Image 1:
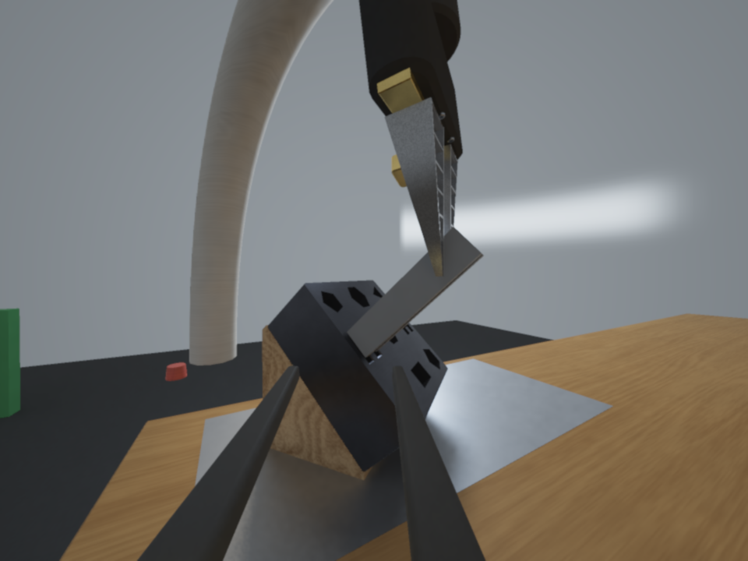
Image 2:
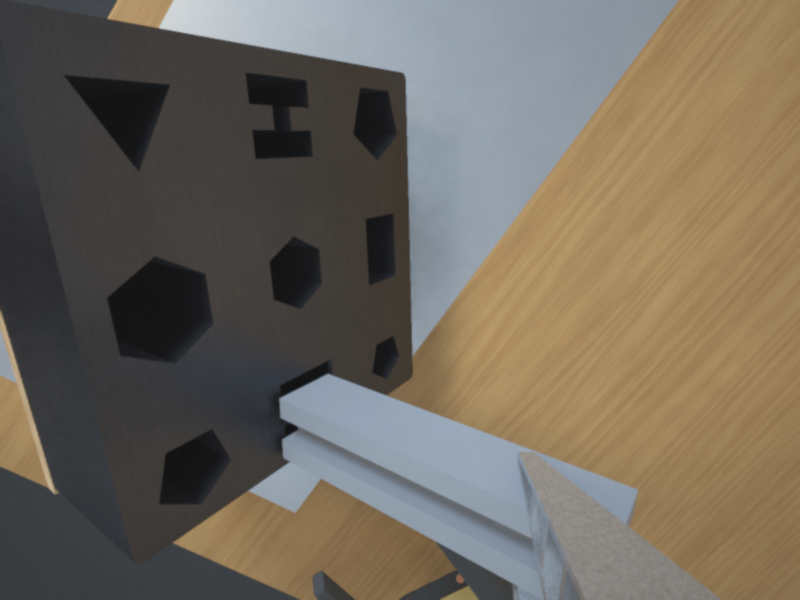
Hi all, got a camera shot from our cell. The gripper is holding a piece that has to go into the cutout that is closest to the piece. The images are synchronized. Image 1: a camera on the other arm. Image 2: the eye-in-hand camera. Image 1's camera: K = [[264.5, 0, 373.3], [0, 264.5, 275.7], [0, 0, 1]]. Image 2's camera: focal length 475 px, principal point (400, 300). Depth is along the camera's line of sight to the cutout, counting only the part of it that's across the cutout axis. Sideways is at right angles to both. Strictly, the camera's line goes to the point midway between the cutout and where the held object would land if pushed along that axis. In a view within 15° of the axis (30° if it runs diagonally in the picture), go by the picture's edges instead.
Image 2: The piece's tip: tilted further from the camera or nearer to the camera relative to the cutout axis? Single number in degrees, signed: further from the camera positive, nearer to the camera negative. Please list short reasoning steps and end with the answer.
Tip at (306, 414)
50 mm back along its center line: (414, 463)
If it were straight, that would be at (414, 459)
The difference has a component of 1.5 px further from the camera
At about 1.44 px/mm, that's 1.5 / 1.44 = 1.0 mm
Its back end leans asin(1.0 / 50) = 1° that way, so its tip points nearer to the camera
Final answer: -1

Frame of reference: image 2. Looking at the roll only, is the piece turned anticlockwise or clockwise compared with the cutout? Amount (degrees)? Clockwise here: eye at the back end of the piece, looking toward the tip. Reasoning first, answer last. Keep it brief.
Across its tip, its midline runs from (305, 385) to (307, 442)
Matched to the cutout, that would run from (304, 386) to (308, 442)
So it's rolled about 2° clockwise
Final answer: 2° clockwise

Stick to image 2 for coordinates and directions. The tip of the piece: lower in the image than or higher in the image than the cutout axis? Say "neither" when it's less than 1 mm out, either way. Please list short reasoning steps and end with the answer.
Tip at (306, 414), cutout at (310, 402)
Gap along the axis ≈ 2.2 mm
Pushed straight in, it lands at (302, 412)
Its miss has a component of 12.5 px toward the bottom of the picture
Scale that way ≈ 2.68 px/mm
Offset = 12.5 / 2.68 = 4.7 mm
Final answer: Lower

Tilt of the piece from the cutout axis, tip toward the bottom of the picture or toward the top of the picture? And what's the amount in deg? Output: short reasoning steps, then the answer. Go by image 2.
Tip at (306, 414)
50 mm back along its center line: (414, 463)
If it were straight, that would be at (414, 459)
The difference has a component of 4.1 px toward the bottom of the picture
At about 3.23 px/mm, that's 4.1 / 3.23 = 1.3 mm
Its back end leans asin(1.3 / 50) = 1° that way, so its tip points toward the top of the picture
Final answer: 1° up
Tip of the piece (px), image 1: (363, 341)
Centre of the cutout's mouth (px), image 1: (366, 346)
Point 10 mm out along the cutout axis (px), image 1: (374, 338)
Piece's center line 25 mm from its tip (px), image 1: (383, 321)
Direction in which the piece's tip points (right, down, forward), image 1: [-0.65, 0.68, 0.33]
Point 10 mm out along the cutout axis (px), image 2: (328, 409)
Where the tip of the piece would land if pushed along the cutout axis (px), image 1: (361, 342)

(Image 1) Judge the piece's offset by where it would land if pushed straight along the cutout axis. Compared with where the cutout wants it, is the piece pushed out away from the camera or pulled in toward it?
Pulled in
